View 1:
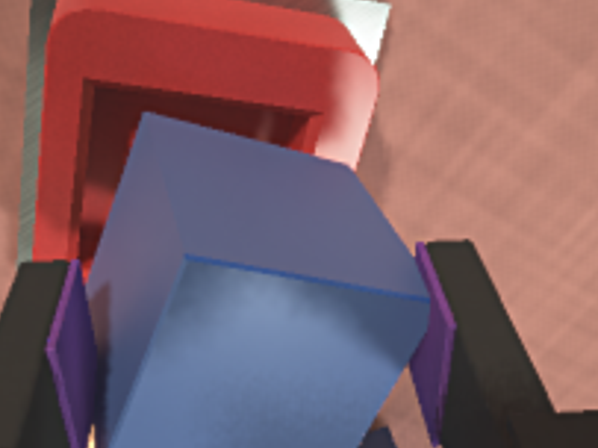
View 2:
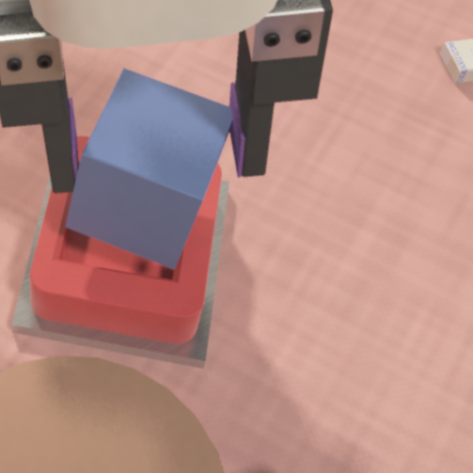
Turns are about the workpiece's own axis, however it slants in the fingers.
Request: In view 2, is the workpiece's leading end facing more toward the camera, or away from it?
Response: away

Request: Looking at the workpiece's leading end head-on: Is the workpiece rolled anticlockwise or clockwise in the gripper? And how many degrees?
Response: 24° anticlockwise

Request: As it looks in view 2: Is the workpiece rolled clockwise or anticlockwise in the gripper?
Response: clockwise
